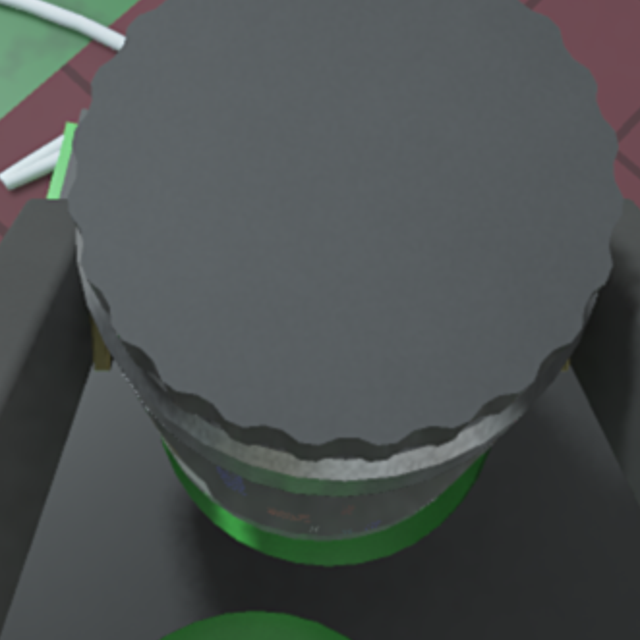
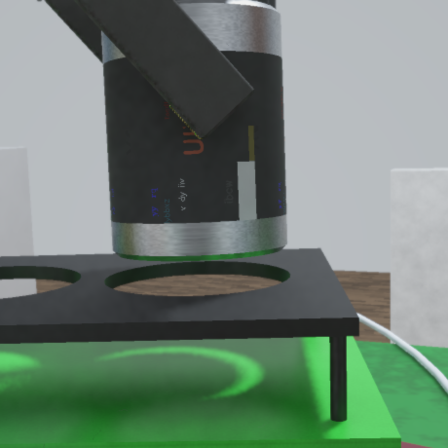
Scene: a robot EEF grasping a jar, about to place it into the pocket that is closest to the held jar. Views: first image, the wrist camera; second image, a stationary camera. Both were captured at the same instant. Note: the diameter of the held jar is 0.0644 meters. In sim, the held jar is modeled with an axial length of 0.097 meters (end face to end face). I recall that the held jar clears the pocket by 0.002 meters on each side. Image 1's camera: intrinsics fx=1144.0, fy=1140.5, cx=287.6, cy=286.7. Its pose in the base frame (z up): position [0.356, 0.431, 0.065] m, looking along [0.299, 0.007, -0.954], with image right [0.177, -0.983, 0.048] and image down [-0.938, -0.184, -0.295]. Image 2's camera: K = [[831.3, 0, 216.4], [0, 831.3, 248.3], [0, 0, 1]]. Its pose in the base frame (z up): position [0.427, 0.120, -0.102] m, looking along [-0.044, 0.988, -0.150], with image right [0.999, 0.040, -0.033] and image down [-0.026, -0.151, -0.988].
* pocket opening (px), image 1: (327, 389)
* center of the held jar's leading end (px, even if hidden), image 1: (320, 370)
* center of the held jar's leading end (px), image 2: (200, 251)
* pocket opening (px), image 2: (197, 276)
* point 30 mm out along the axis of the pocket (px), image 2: (194, 195)
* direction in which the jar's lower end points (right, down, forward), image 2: [0.04, 0.99, 0.10]
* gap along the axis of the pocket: 0.0091 m
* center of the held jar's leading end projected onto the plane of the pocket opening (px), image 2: (201, 275)
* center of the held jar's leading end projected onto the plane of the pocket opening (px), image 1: (317, 381)
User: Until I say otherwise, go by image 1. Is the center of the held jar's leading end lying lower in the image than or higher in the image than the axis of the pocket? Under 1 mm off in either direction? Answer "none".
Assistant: higher
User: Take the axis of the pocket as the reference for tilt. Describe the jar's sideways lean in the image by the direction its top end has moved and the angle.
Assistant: Left, 2.8°
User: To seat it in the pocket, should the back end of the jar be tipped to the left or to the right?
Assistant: right
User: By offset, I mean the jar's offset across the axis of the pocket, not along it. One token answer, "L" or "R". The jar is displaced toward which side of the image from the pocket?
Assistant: L
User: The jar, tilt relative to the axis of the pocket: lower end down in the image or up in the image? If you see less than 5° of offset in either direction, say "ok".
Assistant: ok
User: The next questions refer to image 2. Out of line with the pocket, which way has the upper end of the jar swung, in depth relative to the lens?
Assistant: Away from the lens
